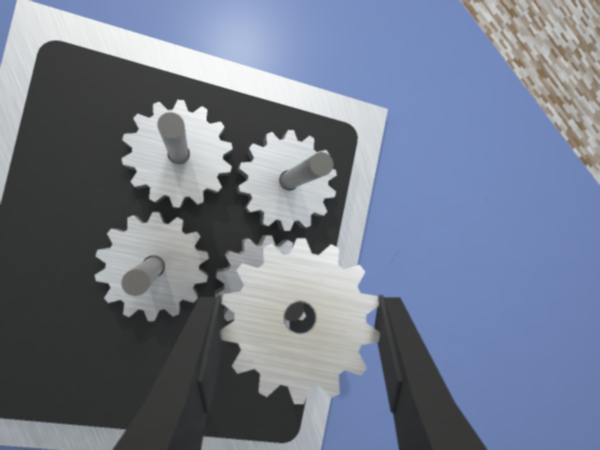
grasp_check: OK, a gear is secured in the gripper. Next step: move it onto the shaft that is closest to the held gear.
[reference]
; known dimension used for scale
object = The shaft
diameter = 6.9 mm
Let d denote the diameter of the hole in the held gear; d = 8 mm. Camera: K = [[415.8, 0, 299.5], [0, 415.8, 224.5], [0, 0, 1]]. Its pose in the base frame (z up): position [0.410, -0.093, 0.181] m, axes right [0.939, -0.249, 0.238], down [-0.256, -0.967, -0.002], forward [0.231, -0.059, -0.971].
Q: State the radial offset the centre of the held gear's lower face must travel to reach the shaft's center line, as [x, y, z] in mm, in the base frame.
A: [-0.2, 0.9, 0.0]

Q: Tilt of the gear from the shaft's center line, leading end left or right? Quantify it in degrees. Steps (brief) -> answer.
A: Leading end at (300, 317)
10 mm back along its center line: (300, 317)
If it were straight, that would be at (310, 326)
The difference has a component of 9.5 px left
At about 4.09 px/mm, that's 9.5 / 4.09 = 2.3 mm
Its back end leans asin(2.3 / 10) = 13° that way, so its leading end points right
Final answer: 13 degrees right

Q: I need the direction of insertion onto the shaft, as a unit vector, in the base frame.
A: [0.00, 0.00, -1.00]

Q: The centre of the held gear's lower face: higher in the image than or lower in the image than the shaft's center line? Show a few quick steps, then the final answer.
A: Leading end at (300, 317), shaft at (292, 308)
Gap along the axis ≈ 7.5 mm
Pushed straight on, it lands at (293, 311)
Its miss has a component of 3.0 px toward the bottom of the picture
Scale that way ≈ 3.6 px/mm
Offset = 3.0 / 3.6 = 0.8 mm
Final answer: lower

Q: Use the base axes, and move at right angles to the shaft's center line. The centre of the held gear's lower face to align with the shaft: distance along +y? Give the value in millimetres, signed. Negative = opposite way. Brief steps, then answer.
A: Move right ≈ -0.4 mm, along [0.97, -0.26, 0.00]
Move toward the bottom of the picture ≈ -0.8 mm, along [-0.26, -0.97, 0.00]
y: -0.4 × -0.26 + -0.8 × -0.97 = 0.9 mm
Final answer: 0.9

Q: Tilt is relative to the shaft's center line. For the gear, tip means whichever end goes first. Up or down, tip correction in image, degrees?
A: Up 12°

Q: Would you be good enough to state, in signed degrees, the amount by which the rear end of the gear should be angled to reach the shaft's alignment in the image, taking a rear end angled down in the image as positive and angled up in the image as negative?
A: +12°
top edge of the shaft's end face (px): (292, 296)
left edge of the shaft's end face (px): (280, 309)
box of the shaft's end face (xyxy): [280, 296, 304, 321]
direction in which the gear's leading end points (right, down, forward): [0.00, 0.21, 0.98]
